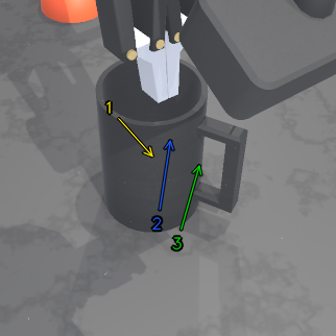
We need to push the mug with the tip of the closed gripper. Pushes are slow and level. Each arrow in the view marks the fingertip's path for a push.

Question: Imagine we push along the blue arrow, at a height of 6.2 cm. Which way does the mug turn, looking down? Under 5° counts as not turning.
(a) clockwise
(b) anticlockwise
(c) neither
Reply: b
